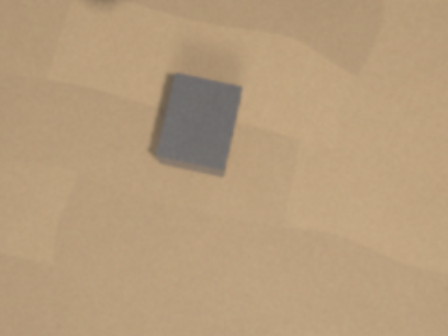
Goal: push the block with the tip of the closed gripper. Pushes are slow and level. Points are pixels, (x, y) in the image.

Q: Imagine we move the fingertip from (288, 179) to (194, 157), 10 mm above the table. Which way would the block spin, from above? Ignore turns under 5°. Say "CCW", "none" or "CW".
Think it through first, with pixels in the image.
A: In the image, it goes mostly left.
The center of mass is at (200, 126).
The push's line passes below the center of mass.
Pushing left, below the center of mass, turns it clockwise.
Answer: CW
